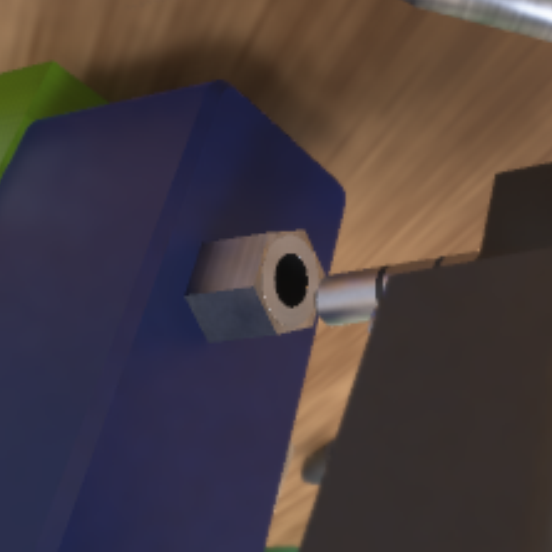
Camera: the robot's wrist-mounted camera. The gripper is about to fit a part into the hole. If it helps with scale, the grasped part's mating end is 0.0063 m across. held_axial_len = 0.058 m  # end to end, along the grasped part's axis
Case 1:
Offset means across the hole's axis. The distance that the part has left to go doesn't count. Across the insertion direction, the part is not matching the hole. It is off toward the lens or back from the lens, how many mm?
Back from the lens, 1.9 mm.
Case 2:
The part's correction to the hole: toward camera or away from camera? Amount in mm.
Toward camera, 1.9 mm.
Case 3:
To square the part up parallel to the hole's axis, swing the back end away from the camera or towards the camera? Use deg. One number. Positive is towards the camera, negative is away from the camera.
2
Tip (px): [324, 301]
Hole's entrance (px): [291, 280]
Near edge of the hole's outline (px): [273, 282]
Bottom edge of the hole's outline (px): [293, 307]
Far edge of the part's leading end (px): [334, 299]
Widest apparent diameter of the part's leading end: 36 px
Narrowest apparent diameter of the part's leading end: 20 px
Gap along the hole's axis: 3.2 mm
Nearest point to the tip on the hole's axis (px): [313, 277]
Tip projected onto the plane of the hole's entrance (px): [302, 304]
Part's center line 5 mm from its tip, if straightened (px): [358, 296]
